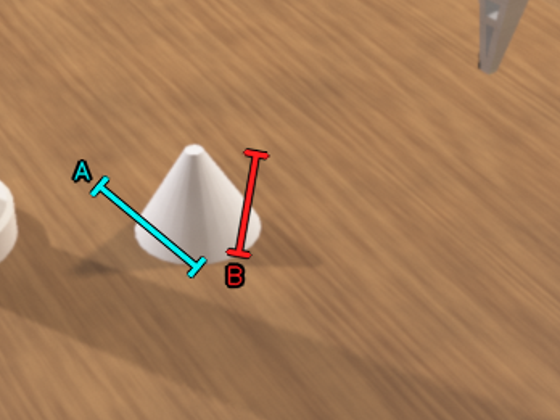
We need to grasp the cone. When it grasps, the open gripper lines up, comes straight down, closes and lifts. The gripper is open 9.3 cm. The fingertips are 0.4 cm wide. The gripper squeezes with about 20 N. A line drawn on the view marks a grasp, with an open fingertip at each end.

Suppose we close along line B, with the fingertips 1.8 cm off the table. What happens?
The fingers miss it, and close on air.
